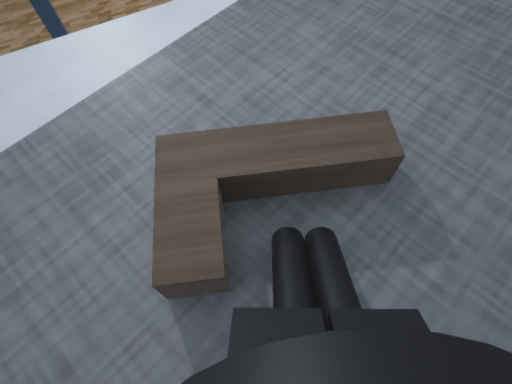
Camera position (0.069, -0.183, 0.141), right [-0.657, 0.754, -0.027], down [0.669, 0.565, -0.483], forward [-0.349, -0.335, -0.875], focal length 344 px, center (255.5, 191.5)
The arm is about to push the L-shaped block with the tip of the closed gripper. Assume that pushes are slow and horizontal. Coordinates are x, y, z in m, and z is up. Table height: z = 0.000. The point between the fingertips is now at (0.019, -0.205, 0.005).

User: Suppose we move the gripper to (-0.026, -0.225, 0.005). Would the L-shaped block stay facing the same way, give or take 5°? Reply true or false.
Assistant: false
